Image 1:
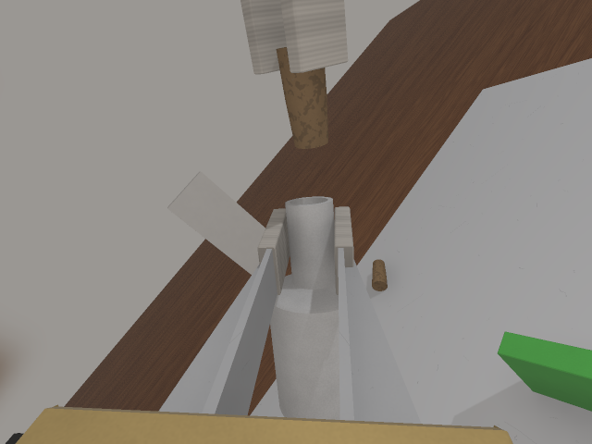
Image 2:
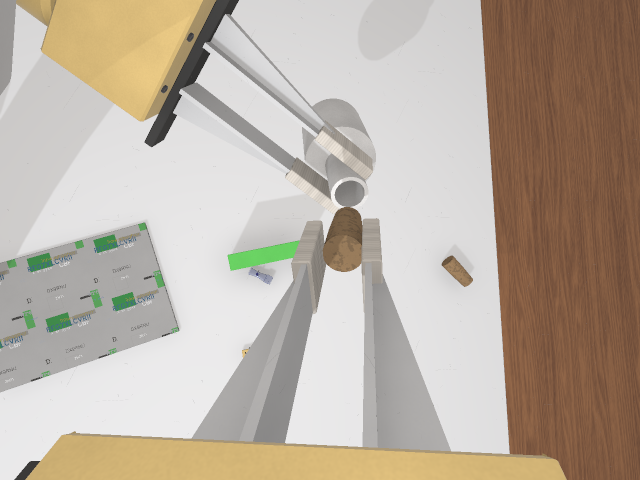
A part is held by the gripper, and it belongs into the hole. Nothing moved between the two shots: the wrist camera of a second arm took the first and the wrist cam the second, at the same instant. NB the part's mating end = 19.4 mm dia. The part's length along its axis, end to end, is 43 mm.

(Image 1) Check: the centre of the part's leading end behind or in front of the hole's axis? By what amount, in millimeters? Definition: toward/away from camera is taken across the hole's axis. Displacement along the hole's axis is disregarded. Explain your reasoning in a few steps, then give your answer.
Image 1: tip at (311, 143), hole at (308, 200)
Image 2: tip at (347, 219), hole at (349, 194)
Let g be the gap along the axis, d the offset away from image 1's camera, and s the offset to the right in image 1
s ≈ 3.5 mm
In image 1 it looks 28.1 mm out along the axis: 0.98 g + 0.18 d = 28.1
In image 2 it looks -5.3 mm across the axis (right is positive): 0.66 d - 0.75 s = -5.3
Solving: g = 29.4 mm, d = -4.1 mm
=> In front, 4.1 mm

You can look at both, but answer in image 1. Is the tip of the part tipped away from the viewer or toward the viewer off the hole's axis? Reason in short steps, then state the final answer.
If it were straight, the part would be seen about 89° from end-on
It's seen about 74° from end-on
Its back end leans 89 - 74 = 15° toward the viewer, so its tip points away from the viewer
=> Away

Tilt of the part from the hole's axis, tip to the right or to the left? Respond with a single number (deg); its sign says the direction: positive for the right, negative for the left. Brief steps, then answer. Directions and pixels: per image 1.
Tip at (311, 143)
30 mm back along its center line: (303, 78)
If it were straight, that would be at (306, 78)
The difference has a component of 3.4 px to the left
At about 2.17 px/mm, that's 3.4 / 2.17 = 1.6 mm
Its back end leans asin(1.6 / 30) = 3° that way, so its tip points to the right
=> 3
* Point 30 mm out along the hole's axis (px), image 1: (304, 142)
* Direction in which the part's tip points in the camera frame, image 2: [0.12, -0.44, 0.89]
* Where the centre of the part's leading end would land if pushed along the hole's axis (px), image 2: (341, 195)
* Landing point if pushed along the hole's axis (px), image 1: (315, 201)

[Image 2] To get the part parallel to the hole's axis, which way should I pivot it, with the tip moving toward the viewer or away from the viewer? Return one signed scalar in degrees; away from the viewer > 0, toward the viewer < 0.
-13

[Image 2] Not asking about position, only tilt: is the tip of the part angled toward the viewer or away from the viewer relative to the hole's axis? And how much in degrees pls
Away, 13°
